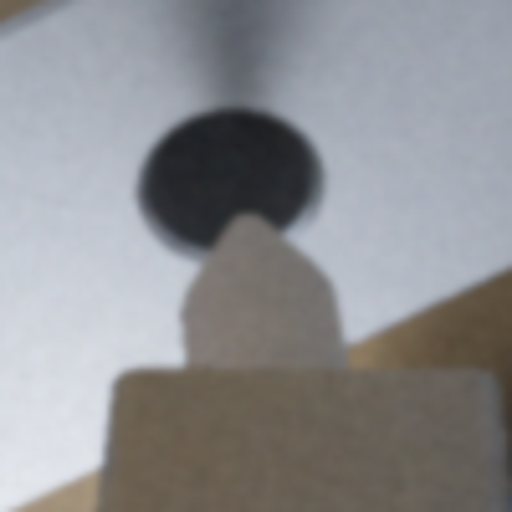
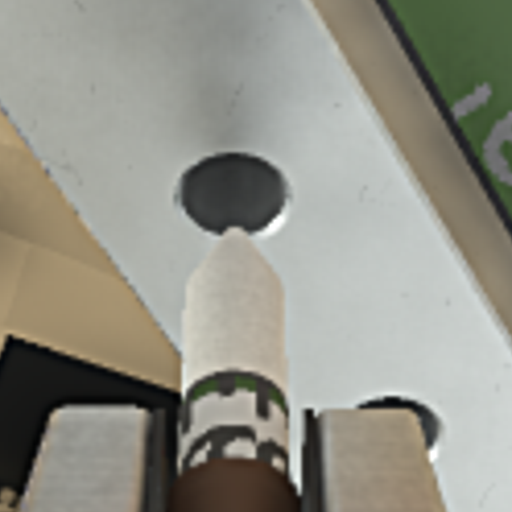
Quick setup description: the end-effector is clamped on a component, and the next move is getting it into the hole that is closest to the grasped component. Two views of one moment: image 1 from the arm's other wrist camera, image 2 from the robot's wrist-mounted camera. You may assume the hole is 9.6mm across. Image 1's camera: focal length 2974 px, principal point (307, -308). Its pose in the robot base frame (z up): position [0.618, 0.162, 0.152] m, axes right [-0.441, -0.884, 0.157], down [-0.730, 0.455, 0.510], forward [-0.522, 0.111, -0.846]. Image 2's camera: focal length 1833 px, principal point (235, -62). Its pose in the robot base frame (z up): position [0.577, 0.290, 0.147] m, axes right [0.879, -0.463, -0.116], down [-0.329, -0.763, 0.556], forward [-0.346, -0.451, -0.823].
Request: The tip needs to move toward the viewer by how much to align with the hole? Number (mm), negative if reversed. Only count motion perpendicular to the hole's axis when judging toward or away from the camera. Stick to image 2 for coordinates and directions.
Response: 0.6
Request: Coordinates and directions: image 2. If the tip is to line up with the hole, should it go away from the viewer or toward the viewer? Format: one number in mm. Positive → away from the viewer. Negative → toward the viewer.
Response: -0.6
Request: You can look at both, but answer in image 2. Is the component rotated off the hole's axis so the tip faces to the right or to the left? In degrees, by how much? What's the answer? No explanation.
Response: 0.2° left
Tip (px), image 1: (247, 229)
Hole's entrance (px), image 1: (231, 187)
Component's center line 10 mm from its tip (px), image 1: (263, 340)
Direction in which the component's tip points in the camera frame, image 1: [-0.10, -0.41, 0.91]
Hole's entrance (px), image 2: (233, 199)
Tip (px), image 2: (235, 236)
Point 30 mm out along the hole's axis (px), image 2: (230, 448)
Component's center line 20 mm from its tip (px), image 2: (234, 401)
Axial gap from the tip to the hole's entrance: 4.4 mm
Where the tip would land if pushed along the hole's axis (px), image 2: (235, 204)
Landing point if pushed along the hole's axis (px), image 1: (241, 184)
